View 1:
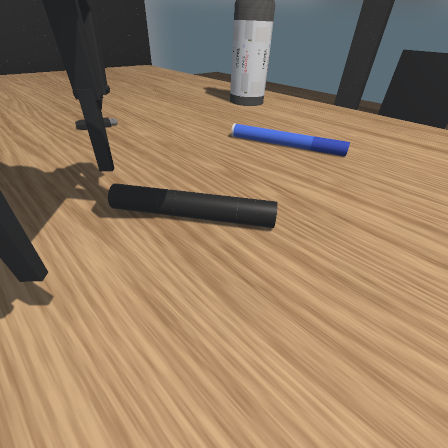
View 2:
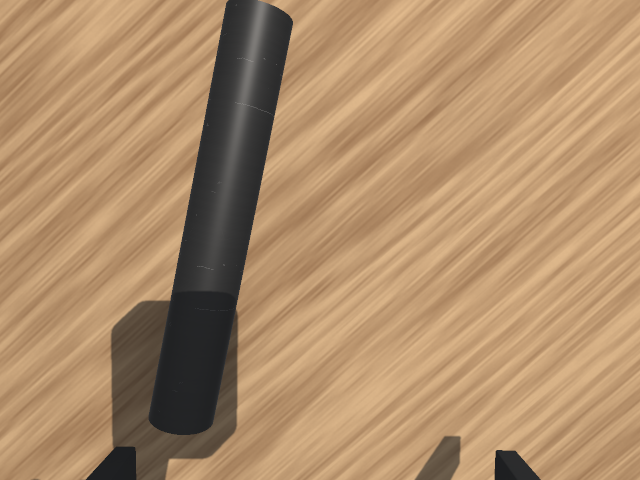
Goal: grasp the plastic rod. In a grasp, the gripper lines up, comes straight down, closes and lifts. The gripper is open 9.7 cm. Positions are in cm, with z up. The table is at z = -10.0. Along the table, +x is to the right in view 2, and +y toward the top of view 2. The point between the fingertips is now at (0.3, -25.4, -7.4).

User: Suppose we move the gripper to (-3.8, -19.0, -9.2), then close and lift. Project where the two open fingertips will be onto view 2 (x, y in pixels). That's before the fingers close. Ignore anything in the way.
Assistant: (19, 222) and (343, 226)

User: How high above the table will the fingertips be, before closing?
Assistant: 0.8 cm

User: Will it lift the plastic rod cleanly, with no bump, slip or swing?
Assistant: Yes.

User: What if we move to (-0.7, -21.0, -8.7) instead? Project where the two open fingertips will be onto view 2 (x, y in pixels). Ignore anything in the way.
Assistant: (115, 292) and (448, 295)

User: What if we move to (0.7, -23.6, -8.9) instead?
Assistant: (169, 378) and (491, 381)
